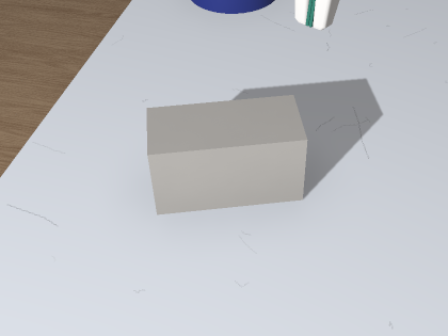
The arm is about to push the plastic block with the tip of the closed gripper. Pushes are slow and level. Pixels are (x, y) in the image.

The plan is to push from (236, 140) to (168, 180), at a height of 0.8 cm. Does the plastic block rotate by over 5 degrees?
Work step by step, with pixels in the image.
In the image, it goes mostly left.
The center of mass is at (225, 154). Projected to the push's height, it's at (226, 175).
The push's line passes above the center of mass.
Pushing left, above the center of mass, turns it counterclockwise.
Answer: Yes.
